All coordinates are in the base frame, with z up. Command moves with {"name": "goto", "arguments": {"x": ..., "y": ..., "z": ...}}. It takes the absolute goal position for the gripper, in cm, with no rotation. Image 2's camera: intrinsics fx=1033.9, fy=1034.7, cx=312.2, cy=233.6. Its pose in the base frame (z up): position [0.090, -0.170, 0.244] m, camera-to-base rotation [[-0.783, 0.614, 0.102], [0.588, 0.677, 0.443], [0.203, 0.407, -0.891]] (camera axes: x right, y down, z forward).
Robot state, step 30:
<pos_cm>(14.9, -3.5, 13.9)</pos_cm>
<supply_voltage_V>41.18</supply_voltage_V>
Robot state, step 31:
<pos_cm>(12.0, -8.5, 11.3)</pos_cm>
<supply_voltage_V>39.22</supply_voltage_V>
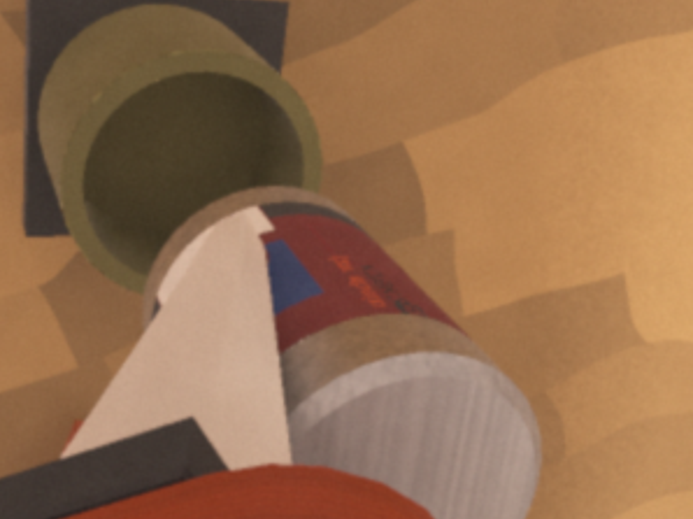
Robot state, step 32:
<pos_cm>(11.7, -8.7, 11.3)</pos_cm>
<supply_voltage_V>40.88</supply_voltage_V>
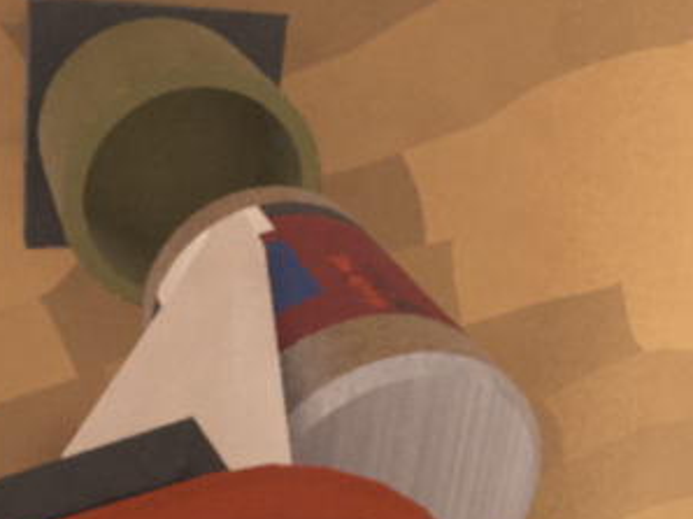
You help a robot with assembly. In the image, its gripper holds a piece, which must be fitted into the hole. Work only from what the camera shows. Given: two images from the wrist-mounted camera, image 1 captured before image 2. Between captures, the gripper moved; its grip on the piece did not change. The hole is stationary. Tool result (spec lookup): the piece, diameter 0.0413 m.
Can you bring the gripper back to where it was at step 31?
{"name": "goto", "arguments": {"x": 12.0, "y": -8.5, "z": 11.3}}
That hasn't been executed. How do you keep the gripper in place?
{"name": "goto", "arguments": {"x": 11.7, "y": -8.7, "z": 11.3}}
